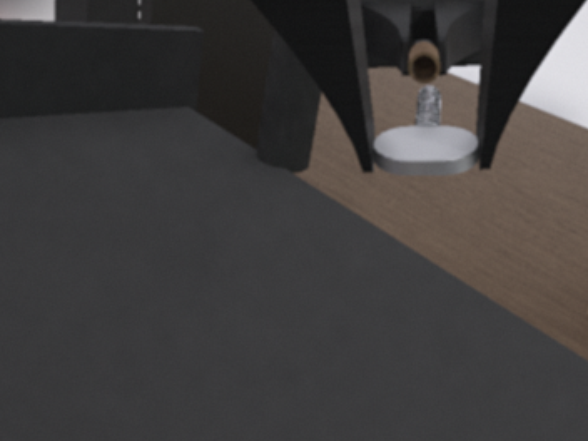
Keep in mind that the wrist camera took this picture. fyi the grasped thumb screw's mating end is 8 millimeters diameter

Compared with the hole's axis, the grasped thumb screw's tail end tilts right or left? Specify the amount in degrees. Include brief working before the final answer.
Tip at (429, 96)
30 mm back along its center line: (426, 136)
If it were straight, that would be at (430, 121)
The difference has a component of 3.8 px left
At about 3.38 px/mm, that's 3.8 / 3.38 = 1.1 mm
Its tail end leans asin(1.1 / 30) = 2° that way, so its tip points right
Final answer: 2 degrees left

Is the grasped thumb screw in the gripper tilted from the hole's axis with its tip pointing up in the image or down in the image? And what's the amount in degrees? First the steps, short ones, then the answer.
Tip at (429, 96)
30 mm back along its center line: (426, 136)
If it were straight, that would be at (430, 121)
The difference has a component of 15.2 px down in the image
At about 3.22 px/mm, that's 15.2 / 3.22 = 4.7 mm
Its tail end leans asin(4.7 / 30) = 9° that way, so its tip points up in the image
Final answer: 9 degrees up

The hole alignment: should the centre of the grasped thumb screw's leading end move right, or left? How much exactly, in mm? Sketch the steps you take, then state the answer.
Tip at (429, 96), hole at (424, 67)
Gap along the axis ≈ 15.2 mm
Pushed straight in, it lands at (428, 85)
Its miss has a component of 4.3 px right
Scale that way ≈ 2.78 px/mm
Offset = 4.3 / 2.78 = 1.5 mm
Final answer: 1.5 mm left

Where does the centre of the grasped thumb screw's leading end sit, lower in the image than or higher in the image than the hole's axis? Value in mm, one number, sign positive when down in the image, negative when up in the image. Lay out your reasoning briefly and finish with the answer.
Tip at (429, 96), hole at (424, 67)
Gap along the axis ≈ 15.2 mm
Pushed straight in, it lands at (428, 85)
Its miss has a component of 17.7 px down in the image
Scale that way ≈ 2.73 px/mm
Offset = 17.7 / 2.73 = 6.5 mm
Final answer: 6.5

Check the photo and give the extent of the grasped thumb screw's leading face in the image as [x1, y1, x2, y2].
[418, 85, 440, 106]

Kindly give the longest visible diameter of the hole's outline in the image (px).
25

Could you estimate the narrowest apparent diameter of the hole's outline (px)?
25

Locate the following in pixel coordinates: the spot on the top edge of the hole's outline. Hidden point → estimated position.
(424, 55)

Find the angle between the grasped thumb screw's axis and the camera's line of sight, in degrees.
23

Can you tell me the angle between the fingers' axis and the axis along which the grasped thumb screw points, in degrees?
66

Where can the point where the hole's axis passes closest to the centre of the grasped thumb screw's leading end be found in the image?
(424, 77)

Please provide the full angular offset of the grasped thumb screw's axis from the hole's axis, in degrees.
9
